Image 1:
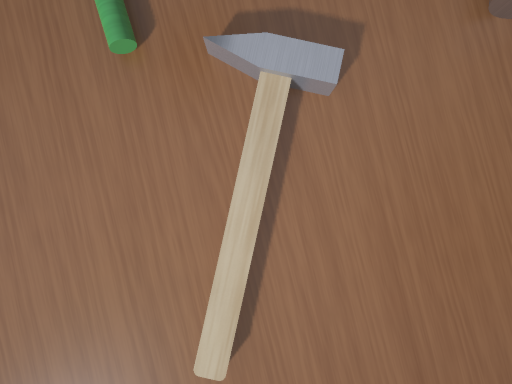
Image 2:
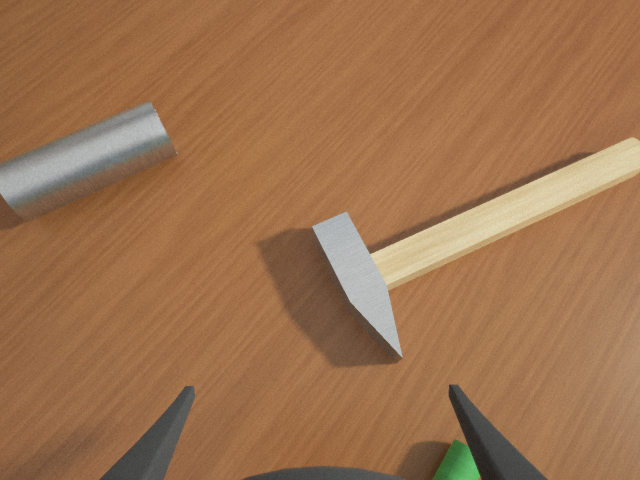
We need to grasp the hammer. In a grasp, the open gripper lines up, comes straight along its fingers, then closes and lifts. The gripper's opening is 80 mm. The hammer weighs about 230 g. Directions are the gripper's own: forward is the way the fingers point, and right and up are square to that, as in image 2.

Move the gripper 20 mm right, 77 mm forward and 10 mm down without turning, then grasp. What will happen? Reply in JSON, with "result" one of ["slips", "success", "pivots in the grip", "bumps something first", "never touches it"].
{"result": "never touches it"}

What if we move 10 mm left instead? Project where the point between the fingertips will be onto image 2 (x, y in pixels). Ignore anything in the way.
[288, 390]

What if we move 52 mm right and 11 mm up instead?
[489, 358]

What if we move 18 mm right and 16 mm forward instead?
[372, 361]

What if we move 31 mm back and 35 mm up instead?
[321, 341]

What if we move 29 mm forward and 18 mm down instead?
[321, 382]

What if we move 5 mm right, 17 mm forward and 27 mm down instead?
[335, 425]

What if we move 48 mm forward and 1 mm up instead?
[321, 315]
